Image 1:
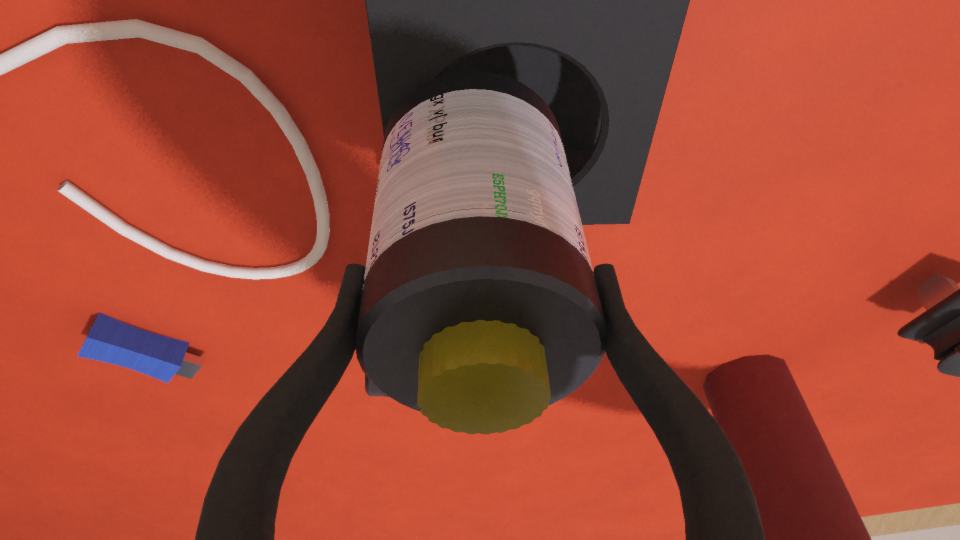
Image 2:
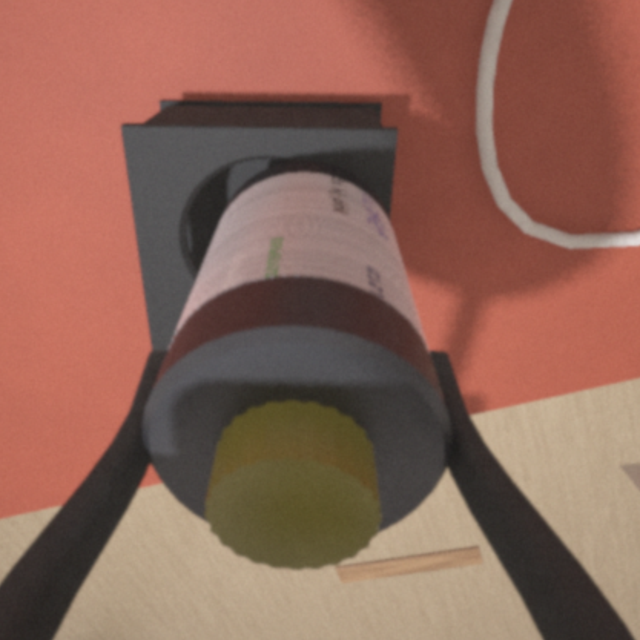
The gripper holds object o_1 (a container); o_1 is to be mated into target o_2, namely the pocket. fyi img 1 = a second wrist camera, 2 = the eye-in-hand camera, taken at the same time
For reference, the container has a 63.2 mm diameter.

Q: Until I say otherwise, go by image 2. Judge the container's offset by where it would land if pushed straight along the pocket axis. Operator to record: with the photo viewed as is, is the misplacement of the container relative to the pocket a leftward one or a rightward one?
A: Rightward
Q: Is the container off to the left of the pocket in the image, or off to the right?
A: It's off to the right.
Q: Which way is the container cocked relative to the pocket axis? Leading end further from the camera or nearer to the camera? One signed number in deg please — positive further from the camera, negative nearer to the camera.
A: -2
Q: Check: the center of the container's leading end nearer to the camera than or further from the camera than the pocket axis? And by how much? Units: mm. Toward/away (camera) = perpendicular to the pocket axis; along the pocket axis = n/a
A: 5 mm nearer
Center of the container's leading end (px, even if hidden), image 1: (472, 150)
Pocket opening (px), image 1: (510, 136)
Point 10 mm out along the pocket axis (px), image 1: (512, 153)
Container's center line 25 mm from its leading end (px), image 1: (474, 194)
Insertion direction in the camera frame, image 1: [-0.04, -0.74, 0.67]
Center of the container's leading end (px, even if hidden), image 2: (305, 238)
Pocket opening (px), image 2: (269, 243)
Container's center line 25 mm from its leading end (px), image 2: (303, 275)
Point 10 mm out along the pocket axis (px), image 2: (266, 255)
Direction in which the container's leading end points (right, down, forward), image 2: [0.04, -0.42, 0.91]
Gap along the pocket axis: 3 mm
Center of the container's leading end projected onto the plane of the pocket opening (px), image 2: (305, 234)
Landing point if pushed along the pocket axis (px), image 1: (472, 145)
